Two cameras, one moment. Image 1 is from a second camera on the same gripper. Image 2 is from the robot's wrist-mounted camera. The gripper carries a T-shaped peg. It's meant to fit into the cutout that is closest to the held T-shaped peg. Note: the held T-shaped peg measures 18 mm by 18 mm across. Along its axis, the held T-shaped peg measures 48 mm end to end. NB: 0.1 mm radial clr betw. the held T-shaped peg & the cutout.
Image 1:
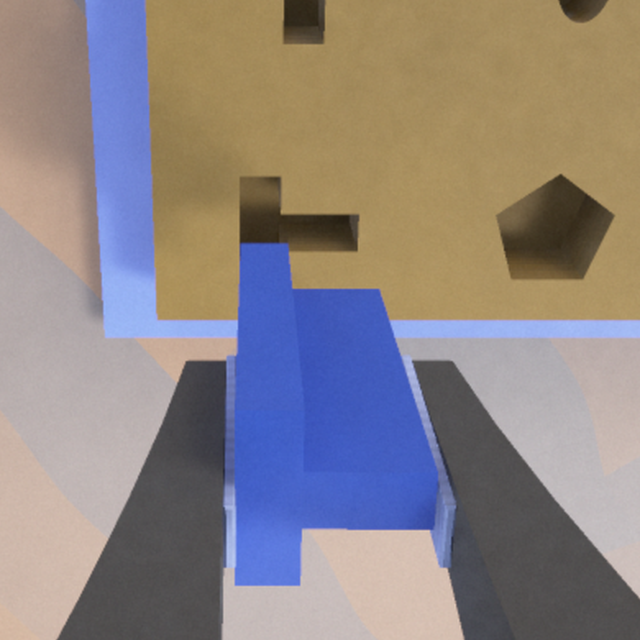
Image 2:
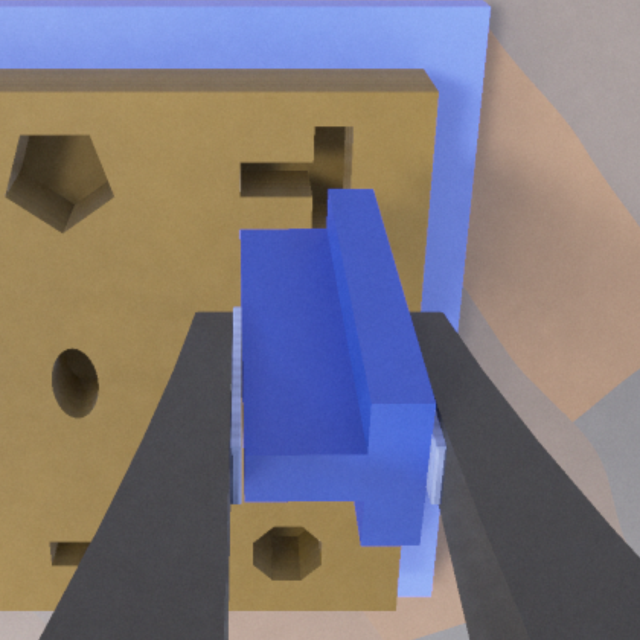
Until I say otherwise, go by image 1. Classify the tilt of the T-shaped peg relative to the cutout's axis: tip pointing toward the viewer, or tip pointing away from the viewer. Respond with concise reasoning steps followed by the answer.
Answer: If it were straight, the T-shaped peg would be seen about 25° from end-on
It's seen about 21° from end-on
Its tail end leans 25 - 21 = 4° toward the viewer, so its tip points away from the viewer
Answer: Away
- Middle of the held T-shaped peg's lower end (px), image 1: (309, 309)
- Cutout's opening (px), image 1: (298, 233)
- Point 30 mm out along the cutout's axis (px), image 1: (310, 316)
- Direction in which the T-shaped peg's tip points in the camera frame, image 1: [0.01, -0.36, 0.93]
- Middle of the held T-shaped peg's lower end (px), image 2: (304, 247)
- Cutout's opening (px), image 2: (295, 180)
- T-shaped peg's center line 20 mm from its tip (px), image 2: (315, 324)
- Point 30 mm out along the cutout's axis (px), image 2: (305, 255)
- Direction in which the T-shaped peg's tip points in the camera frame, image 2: [-0.01, -0.49, 0.87]
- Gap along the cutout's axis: 27.7 mm
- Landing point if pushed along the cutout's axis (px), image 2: (295, 179)
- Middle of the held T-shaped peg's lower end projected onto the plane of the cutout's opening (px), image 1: (298, 234)
